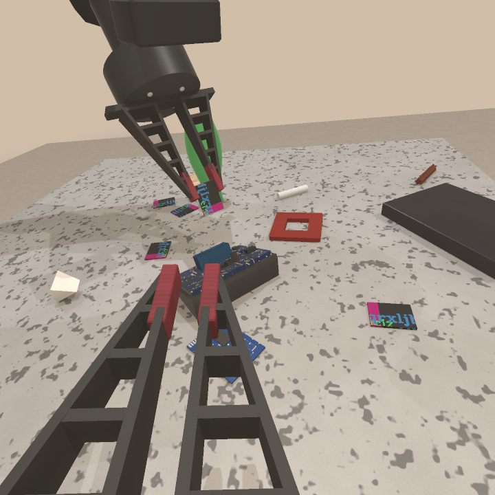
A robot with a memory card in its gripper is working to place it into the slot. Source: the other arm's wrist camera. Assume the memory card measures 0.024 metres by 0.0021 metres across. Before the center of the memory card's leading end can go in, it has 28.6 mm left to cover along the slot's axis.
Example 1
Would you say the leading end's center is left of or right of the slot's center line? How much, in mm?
right, 16.6 mm
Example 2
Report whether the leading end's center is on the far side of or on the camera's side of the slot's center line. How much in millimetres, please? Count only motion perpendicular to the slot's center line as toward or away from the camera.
Hard to tell from this view: probably between 17.0 mm to the far side and 34.0 mm to the far side. I'd look again from closer, or from another side.
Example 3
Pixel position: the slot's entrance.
[210, 249]
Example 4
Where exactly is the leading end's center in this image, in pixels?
[214, 212]
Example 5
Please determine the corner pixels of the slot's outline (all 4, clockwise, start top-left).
[197, 255], [221, 244], [223, 244], [199, 255]
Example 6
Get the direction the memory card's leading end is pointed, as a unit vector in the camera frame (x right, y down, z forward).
[0.31, 0.91, 0.28]
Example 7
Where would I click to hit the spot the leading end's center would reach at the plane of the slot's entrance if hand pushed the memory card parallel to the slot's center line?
[223, 237]
